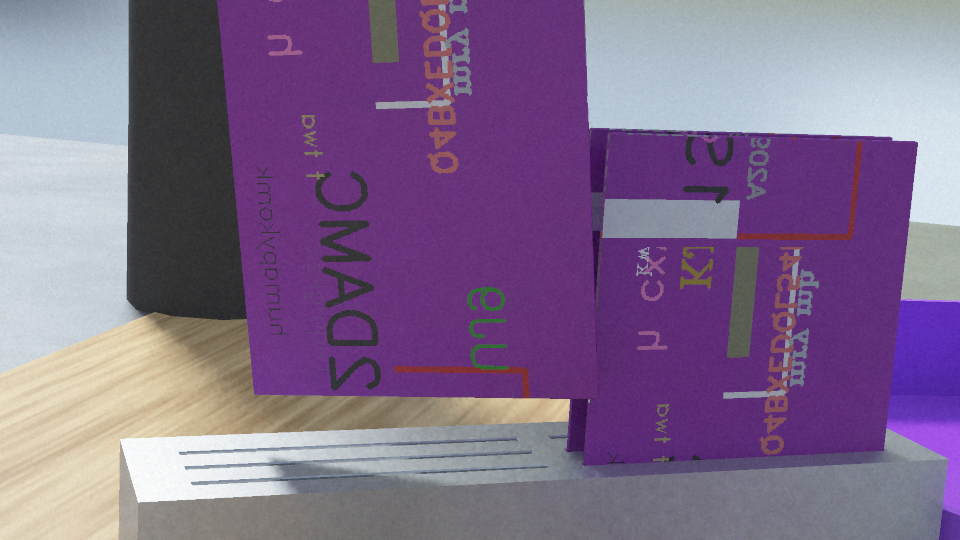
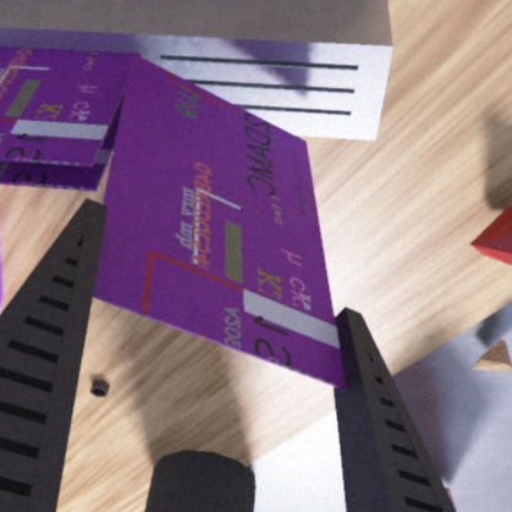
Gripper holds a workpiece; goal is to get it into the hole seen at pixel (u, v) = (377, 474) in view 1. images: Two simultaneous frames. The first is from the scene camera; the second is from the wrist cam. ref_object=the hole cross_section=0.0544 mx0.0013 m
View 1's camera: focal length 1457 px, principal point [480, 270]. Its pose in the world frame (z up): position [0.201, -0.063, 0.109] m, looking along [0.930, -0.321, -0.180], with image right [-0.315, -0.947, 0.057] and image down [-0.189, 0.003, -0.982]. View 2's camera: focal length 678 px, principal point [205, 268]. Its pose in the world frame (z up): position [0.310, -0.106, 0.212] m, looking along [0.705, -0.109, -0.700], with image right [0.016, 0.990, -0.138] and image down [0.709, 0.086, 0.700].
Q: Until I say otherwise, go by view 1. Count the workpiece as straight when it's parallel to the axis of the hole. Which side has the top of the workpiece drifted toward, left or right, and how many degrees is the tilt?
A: Left, 6°

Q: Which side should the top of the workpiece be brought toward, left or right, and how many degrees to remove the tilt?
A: Right, 6°

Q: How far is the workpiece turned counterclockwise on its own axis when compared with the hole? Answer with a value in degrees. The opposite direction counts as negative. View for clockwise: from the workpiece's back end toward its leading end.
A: -30

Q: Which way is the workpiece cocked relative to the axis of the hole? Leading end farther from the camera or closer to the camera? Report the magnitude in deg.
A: 3° farther

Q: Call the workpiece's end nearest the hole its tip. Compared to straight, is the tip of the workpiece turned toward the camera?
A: No

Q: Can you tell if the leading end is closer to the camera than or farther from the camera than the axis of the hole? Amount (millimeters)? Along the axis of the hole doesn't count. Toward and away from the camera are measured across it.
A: 8.3 mm farther

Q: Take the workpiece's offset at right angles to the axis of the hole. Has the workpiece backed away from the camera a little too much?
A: Yes
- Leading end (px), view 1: [422, 396]
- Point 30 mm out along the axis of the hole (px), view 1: [387, 275]
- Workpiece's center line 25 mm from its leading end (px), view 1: [412, 236]
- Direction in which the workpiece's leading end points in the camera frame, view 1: [0.05, 0.97, 0.23]
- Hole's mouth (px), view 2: [257, 62]
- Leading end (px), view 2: [223, 100]
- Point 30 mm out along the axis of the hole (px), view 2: [246, 122]
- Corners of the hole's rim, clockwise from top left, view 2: [163, 55], [354, 65], [353, 69], [163, 59]
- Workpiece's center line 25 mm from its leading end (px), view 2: [223, 152]
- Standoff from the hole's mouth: 9.9 mm
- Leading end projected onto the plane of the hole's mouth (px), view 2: [227, 81]
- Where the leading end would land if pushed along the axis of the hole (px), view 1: [419, 458]

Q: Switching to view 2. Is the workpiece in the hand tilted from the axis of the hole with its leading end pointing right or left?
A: Left

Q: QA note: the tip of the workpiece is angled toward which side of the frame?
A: Left
